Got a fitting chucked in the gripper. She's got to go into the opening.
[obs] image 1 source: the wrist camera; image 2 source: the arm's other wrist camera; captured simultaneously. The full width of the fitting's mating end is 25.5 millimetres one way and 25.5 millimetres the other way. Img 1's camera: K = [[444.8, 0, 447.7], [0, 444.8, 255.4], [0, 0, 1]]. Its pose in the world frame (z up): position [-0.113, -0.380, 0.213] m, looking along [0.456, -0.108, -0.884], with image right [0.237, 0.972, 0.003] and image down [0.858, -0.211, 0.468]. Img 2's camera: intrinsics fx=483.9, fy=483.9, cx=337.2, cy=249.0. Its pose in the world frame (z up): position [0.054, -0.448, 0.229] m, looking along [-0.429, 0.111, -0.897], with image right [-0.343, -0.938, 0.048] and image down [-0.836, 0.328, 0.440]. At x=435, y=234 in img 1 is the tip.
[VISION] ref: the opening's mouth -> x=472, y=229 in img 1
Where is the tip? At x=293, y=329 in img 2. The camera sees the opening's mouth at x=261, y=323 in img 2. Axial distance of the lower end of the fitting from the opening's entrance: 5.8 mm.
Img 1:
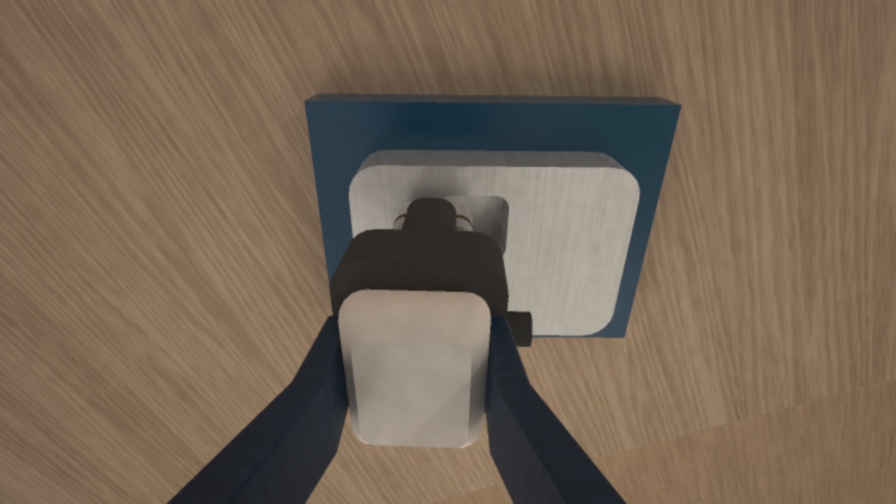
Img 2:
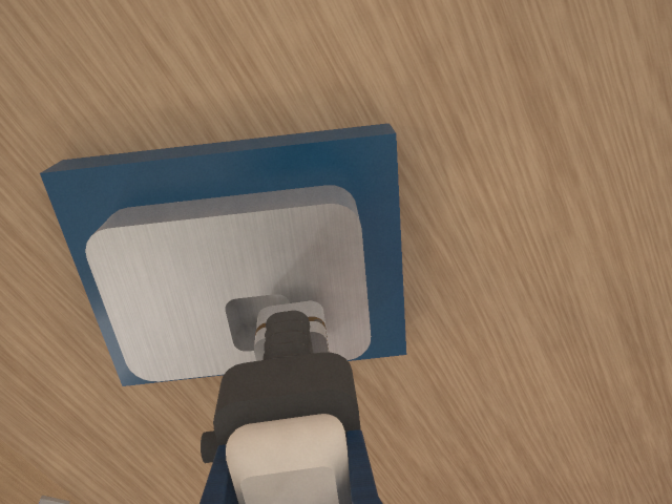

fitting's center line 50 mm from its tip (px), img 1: x=423, y=318
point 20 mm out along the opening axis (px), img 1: x=475, y=254
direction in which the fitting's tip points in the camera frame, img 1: [0.03, -0.47, 0.88]
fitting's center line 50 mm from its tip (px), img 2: x=293, y=426
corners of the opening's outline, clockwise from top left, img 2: x=222, y=300, x=288, y=292, x=297, y=345, x=235, y=352
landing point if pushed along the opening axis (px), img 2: x=294, y=320
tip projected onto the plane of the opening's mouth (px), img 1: x=435, y=227
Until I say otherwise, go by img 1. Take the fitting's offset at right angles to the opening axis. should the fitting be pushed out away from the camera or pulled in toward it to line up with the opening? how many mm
pushed out away from the camera, 1.1 mm
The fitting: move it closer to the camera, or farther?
Farther
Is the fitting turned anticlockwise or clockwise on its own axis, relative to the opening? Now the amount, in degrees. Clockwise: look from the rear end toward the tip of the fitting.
0 degrees
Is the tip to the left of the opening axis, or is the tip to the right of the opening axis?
left
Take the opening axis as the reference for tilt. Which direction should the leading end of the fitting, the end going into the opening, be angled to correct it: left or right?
left
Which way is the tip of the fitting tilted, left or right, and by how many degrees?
Right, 2 degrees
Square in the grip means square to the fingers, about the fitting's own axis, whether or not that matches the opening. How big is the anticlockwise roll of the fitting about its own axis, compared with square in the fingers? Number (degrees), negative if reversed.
0
